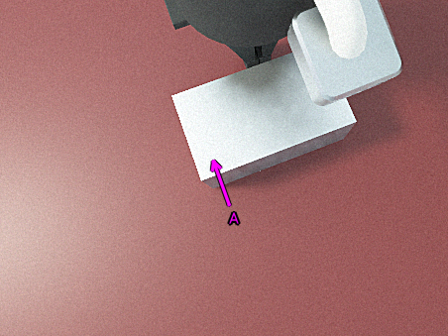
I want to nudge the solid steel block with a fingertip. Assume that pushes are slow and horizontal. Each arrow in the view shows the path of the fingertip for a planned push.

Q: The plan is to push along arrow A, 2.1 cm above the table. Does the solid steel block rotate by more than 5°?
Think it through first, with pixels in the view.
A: The push goes from (229, 205) to (213, 161).
In the view, it goes mostly up.
The center of mass is at (264, 119).
The push's line passes left of the center of mass.
Pushing up, left of the center of mass, turns it clockwise.
Answer: Yes
